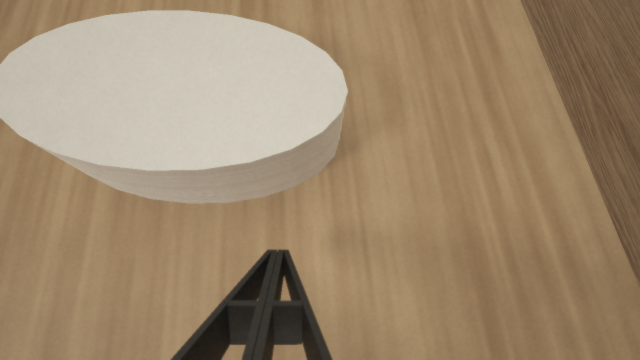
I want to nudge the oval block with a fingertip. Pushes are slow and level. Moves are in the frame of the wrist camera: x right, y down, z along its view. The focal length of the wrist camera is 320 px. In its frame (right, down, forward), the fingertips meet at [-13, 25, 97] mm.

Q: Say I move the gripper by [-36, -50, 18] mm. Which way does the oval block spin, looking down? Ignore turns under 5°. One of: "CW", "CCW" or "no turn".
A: no turn
